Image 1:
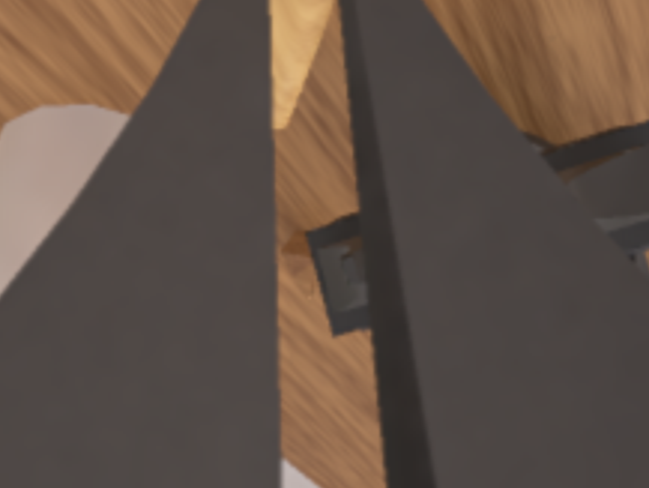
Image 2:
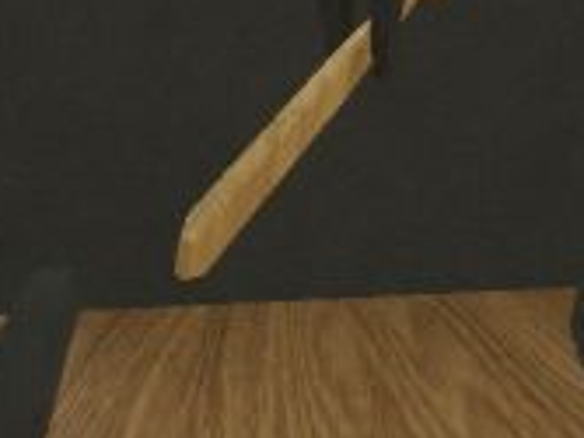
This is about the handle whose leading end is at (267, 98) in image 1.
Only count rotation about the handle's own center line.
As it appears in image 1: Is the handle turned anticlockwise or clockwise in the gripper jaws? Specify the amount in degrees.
24° anticlockwise
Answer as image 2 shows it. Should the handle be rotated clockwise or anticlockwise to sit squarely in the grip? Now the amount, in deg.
24° anticlockwise
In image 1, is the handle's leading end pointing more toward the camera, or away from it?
away
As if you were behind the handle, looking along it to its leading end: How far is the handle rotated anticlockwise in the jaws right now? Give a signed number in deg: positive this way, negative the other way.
24
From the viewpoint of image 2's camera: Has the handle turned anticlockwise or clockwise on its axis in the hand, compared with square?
clockwise
